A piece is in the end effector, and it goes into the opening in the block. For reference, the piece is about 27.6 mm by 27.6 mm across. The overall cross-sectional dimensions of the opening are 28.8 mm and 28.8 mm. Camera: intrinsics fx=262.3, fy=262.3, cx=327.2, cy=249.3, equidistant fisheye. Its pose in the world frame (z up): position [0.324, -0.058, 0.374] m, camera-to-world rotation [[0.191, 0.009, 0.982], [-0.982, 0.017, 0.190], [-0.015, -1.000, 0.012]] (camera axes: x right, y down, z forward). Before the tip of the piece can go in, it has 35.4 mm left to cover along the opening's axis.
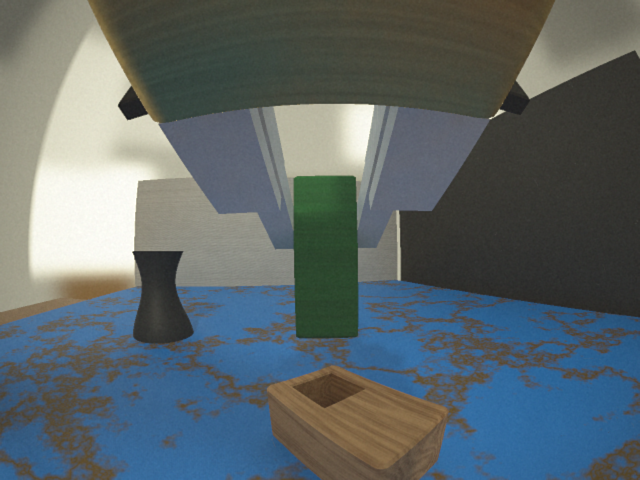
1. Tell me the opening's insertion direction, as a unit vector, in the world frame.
[0.00, 0.00, -1.00]

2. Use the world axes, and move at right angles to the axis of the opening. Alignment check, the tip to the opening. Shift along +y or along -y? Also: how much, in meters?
+y, 0.0008 m

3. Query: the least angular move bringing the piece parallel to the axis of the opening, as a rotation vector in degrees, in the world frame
[0, 0, 0]

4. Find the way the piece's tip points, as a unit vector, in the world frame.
[0.00, 0.00, -1.00]

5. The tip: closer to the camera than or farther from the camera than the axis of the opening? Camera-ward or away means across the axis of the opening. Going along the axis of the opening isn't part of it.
closer

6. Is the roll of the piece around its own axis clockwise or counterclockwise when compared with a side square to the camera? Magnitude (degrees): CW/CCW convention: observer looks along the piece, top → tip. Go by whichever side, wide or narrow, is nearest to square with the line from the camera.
0.0°

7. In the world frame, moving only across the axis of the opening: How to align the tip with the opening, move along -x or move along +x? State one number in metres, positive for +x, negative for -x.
0.0050
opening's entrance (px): (328, 387)
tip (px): (327, 330)
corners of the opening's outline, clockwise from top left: (291, 385), (331, 371), (365, 387), (324, 406)
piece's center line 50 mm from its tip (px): (325, 228)
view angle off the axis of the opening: 60.7°
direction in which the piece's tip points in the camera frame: [0.01, 1.00, -0.01]
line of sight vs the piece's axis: 73.1°
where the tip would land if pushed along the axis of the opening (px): (328, 391)
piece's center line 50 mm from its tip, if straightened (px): (325, 228)
